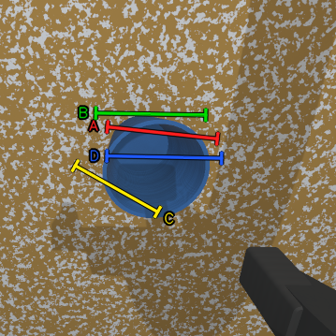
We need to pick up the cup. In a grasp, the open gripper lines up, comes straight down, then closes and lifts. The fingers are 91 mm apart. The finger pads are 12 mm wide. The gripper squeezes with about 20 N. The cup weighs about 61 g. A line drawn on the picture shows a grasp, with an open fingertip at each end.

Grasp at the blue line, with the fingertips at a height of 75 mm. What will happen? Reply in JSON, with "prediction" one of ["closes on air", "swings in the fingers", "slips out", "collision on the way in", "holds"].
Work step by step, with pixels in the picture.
Open fingertips: [106, 155] and [221, 158]
Way in: clear.
Between the pads: nothing. They close 5 mm short of it.
Answer: {"prediction": "closes on air"}
